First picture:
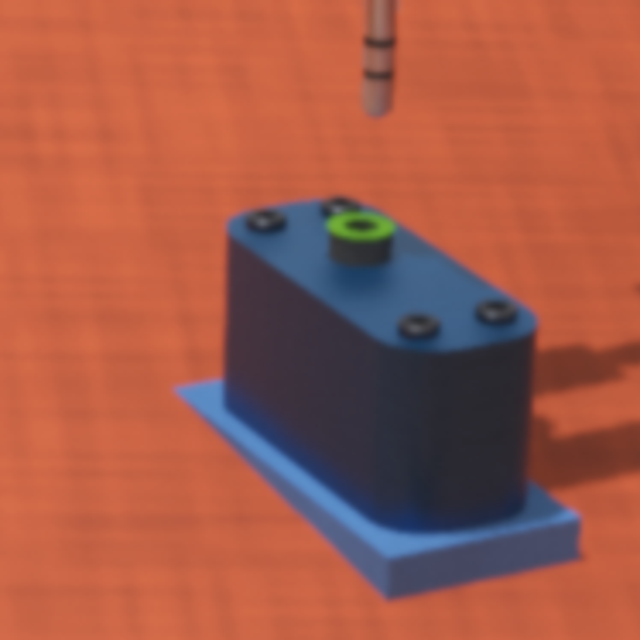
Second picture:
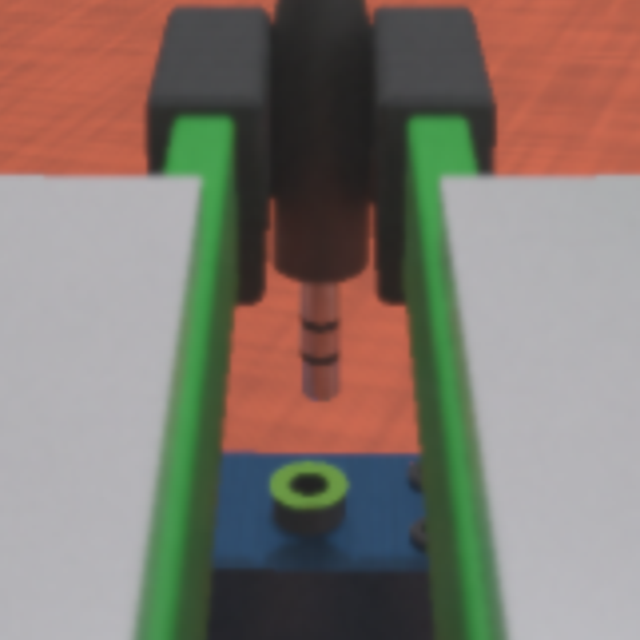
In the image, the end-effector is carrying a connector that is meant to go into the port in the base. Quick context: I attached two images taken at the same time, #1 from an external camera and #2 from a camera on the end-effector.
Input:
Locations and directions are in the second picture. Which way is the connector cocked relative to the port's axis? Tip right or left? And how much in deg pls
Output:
0°
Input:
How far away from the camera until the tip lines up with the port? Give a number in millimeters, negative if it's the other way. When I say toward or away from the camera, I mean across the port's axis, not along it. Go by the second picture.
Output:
2
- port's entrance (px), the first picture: (361, 225)
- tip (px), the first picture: (377, 113)
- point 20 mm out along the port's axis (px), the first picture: (368, 45)
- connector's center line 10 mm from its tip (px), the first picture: (380, 22)
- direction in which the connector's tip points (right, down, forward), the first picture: [-0.02, 0.86, 0.51]
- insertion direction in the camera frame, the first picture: [-0.02, 0.86, 0.51]
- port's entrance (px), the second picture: (308, 484)
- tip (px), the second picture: (320, 394)
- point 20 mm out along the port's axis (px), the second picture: (307, 306)
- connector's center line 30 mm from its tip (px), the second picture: (320, 91)
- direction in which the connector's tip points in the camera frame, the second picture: [0.00, 0.95, 0.31]
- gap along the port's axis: 12 mm
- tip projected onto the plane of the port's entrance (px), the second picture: (320, 498)
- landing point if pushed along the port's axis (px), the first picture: (372, 219)
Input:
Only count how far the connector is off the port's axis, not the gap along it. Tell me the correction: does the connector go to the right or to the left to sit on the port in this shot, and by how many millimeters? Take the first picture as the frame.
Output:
To the left, 1 millimeter
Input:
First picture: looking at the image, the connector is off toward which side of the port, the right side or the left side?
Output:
the right side
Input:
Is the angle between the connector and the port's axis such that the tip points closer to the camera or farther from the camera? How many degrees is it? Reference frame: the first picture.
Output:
0°
